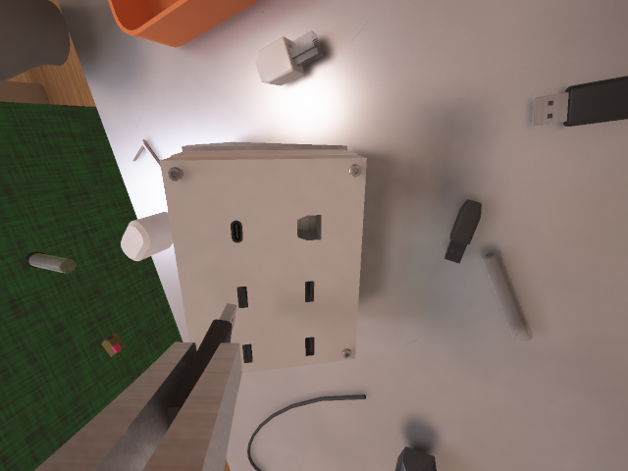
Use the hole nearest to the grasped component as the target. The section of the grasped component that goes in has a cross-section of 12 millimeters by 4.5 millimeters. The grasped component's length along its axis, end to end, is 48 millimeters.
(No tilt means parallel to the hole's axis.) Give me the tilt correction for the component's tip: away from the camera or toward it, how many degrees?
Away from the camera, 9°
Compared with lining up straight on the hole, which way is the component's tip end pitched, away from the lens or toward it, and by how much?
Toward the lens, 9°
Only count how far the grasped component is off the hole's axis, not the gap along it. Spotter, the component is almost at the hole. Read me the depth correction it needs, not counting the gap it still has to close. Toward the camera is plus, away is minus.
+1 mm
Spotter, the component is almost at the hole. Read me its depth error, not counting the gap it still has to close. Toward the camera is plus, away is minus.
-1 mm
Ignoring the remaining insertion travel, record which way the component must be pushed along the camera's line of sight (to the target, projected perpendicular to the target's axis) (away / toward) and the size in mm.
Toward, 1 mm
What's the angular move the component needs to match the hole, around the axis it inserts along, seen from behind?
11 degrees counterclockwise
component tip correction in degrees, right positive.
-11
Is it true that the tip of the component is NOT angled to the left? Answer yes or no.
yes
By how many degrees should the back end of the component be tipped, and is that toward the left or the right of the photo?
11°, toward the right.
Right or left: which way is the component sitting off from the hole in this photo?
left
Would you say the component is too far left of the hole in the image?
Yes
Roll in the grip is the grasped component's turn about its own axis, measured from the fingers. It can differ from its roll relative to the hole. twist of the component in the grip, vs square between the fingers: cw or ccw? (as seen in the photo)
cw
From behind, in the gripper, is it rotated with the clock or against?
with
